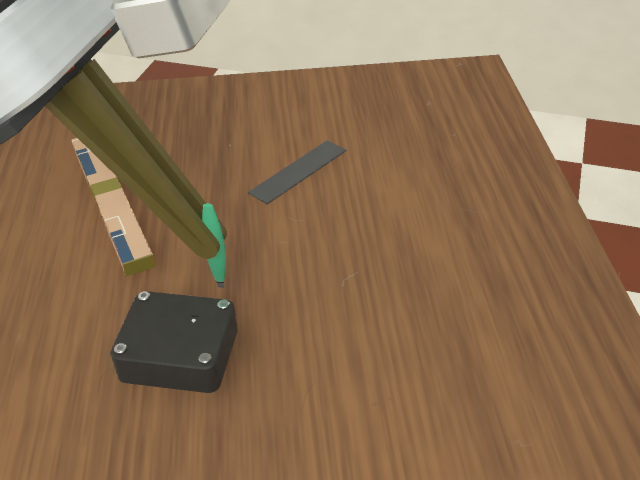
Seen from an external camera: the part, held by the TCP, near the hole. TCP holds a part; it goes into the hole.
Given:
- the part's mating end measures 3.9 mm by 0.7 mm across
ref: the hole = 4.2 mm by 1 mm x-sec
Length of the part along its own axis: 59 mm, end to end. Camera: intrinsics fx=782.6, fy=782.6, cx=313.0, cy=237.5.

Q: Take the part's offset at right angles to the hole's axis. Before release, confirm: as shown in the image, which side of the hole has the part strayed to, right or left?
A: Right
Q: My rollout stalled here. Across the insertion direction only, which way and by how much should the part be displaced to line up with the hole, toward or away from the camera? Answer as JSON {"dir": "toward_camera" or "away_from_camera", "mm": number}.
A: {"dir": "toward_camera", "mm": 17.2}
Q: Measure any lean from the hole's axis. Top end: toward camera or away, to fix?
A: away
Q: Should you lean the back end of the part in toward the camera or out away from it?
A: away
